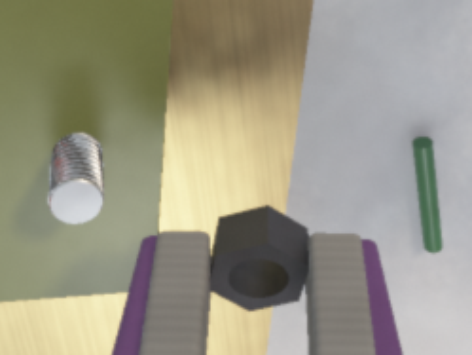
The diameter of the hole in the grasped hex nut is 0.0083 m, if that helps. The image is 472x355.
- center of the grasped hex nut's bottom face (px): (259, 238)
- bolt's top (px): (76, 202)
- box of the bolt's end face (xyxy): [49, 180, 103, 224]
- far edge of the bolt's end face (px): (81, 224)
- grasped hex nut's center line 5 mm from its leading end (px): (258, 267)
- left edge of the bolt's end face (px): (49, 208)
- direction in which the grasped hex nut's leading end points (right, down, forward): [0.01, -0.54, 0.84]

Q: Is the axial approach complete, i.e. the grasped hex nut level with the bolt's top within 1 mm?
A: no
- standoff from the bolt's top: 7.4 mm
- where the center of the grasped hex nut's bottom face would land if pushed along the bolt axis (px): (248, 206)
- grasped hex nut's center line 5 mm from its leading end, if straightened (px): (266, 262)

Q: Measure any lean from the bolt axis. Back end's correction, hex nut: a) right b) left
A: a

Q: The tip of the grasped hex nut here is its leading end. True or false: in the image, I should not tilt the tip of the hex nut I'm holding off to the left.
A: False

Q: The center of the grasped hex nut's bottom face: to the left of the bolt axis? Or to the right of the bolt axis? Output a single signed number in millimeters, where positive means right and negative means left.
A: 24.7

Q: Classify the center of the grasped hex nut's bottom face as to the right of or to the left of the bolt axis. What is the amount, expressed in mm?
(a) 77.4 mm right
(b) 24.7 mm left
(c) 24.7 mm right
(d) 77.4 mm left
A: c

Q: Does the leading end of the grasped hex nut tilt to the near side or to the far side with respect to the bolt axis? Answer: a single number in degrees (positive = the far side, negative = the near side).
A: -10

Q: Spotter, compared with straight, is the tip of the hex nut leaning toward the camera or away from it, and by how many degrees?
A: Toward the camera, 10°

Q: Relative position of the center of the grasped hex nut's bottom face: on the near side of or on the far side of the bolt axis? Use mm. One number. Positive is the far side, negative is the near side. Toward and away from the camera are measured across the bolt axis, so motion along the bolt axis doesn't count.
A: 6.8

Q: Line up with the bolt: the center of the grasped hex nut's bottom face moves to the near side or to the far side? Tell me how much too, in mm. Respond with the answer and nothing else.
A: 6.8 mm to the near side
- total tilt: 17°
